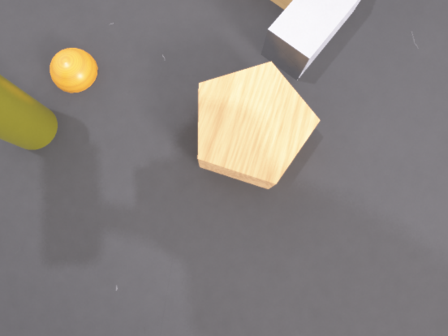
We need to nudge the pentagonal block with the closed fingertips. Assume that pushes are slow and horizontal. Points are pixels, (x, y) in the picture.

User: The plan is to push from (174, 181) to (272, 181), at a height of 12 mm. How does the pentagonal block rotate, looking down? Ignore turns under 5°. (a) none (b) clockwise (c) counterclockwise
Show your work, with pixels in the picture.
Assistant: In the picture, it goes mostly right.
The center of mass is at (250, 126).
The push's line passes below the center of mass.
Pushing right, below the center of mass, turns it counterclockwise.
Answer: c
